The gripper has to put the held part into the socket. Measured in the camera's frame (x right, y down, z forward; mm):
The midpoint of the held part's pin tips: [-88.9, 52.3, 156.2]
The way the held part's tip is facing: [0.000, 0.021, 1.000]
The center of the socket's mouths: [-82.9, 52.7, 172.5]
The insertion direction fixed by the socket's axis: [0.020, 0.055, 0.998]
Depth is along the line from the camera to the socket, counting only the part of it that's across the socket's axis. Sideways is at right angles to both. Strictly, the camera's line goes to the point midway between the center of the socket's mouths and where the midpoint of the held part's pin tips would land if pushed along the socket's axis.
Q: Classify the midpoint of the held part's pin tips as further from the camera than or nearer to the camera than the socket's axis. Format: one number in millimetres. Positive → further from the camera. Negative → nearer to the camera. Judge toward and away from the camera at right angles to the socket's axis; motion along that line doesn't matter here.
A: 5.3

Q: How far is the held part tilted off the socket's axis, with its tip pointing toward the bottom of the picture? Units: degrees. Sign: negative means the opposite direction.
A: -2

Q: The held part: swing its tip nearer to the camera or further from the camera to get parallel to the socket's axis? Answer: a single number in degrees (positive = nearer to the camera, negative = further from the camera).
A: 0
